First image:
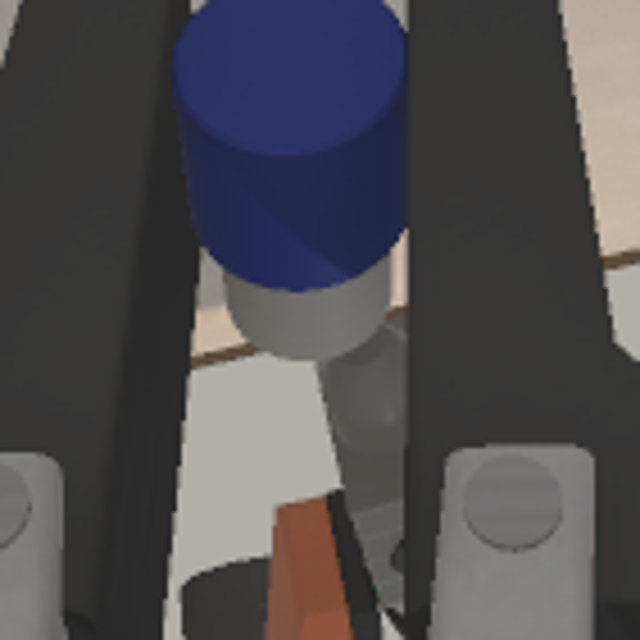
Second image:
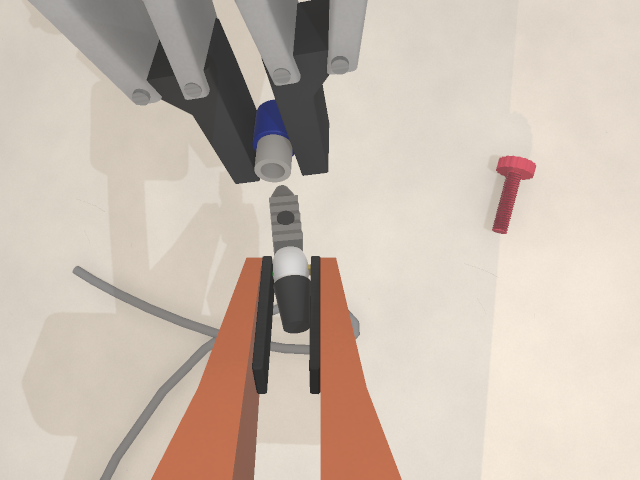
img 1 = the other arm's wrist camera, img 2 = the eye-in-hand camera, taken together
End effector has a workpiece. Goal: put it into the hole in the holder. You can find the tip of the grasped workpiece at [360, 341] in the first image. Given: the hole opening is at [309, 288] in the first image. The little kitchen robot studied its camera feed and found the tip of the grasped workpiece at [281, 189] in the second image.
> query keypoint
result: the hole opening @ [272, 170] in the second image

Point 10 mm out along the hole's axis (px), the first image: [315, 369]
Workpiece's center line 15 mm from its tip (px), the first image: [396, 454]
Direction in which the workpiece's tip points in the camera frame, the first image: [-0.16, -0.74, -0.65]
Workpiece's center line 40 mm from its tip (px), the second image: [294, 306]
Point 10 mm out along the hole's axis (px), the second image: [270, 196]
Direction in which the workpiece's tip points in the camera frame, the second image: [-0.12, -0.81, 0.57]
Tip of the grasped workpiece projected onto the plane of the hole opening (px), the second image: [283, 170]
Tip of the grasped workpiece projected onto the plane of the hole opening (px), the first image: [357, 281]

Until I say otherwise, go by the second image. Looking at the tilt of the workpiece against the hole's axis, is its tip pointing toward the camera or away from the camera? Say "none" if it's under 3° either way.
Away

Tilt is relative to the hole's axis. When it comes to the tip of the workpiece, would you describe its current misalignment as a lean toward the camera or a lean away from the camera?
Away

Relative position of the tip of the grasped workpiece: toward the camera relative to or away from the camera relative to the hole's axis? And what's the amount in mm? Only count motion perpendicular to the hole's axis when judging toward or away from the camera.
Toward, 0.6 mm

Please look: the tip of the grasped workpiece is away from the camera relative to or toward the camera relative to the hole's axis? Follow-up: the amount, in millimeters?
Toward, 0.6 mm

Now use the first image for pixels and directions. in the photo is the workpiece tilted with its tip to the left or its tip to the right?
left

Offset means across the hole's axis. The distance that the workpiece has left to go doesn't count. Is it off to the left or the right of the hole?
right

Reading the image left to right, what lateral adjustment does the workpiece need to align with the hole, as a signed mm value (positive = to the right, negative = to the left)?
-3.3 mm
